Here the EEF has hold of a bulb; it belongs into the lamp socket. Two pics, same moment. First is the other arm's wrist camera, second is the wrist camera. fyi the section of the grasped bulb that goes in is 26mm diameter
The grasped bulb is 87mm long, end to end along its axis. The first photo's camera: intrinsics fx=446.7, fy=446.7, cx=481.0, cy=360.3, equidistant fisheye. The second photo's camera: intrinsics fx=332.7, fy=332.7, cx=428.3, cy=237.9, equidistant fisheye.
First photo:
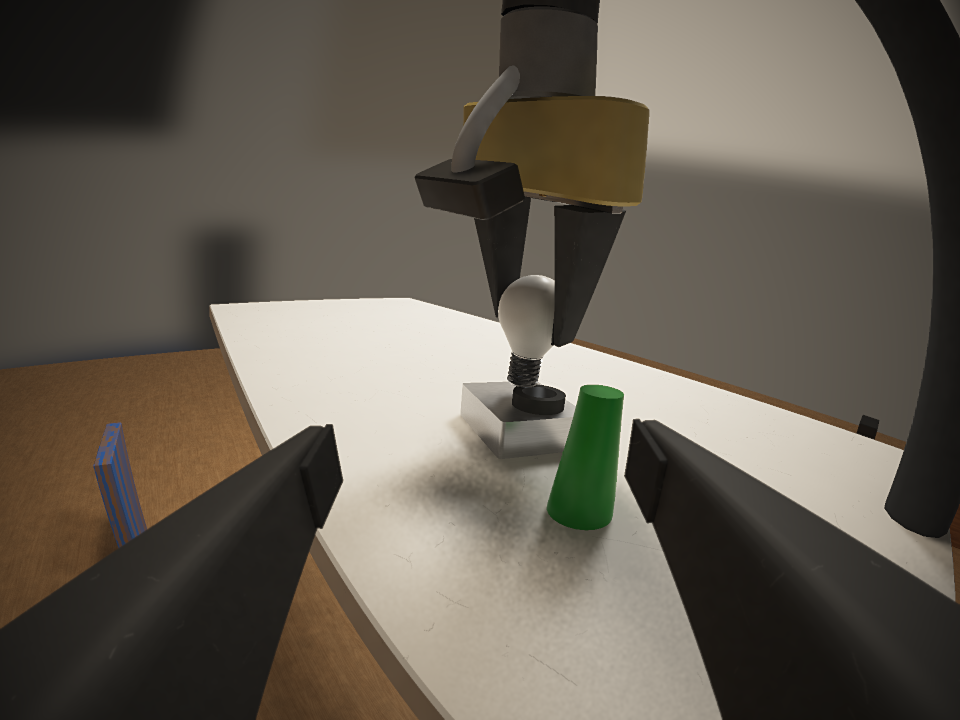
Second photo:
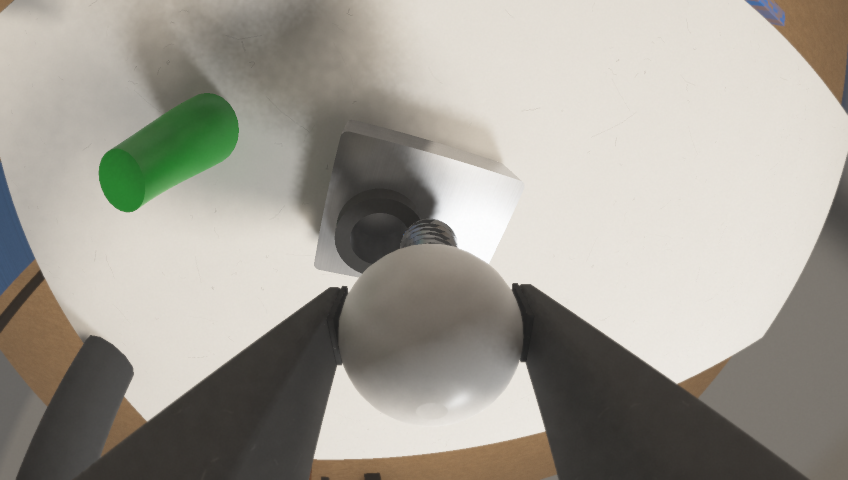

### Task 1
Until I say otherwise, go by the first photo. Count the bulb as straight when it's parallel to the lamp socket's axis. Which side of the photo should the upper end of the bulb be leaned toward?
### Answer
The left.
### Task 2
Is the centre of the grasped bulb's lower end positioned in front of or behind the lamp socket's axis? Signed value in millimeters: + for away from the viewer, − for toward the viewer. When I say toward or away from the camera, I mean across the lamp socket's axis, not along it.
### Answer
17
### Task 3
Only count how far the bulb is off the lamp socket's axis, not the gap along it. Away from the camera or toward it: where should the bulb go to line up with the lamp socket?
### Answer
Toward it
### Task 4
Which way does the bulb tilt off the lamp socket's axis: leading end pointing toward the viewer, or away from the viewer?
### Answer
away
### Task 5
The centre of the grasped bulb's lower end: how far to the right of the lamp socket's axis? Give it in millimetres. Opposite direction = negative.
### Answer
-15
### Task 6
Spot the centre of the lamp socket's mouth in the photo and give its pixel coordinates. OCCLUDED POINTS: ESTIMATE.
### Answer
(539, 392)
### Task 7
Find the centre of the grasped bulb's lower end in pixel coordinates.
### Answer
(522, 381)
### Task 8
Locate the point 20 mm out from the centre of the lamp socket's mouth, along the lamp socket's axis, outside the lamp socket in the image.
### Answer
(542, 367)
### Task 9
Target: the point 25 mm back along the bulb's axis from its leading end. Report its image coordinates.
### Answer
(527, 353)
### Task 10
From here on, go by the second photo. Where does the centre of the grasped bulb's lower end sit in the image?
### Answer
(429, 242)
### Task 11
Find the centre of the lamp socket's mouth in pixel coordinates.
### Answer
(379, 240)
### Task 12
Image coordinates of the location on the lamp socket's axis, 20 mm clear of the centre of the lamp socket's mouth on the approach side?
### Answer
(381, 265)
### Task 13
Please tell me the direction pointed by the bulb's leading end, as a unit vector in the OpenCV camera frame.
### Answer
[-0.01, -0.47, 0.88]
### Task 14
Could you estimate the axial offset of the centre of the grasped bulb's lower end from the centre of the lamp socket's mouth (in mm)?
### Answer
2
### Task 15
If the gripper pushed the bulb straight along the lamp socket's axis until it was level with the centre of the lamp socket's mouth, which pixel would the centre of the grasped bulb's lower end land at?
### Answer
(428, 240)
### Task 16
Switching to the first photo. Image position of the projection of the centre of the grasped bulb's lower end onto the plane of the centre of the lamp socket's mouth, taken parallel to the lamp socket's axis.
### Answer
(521, 383)
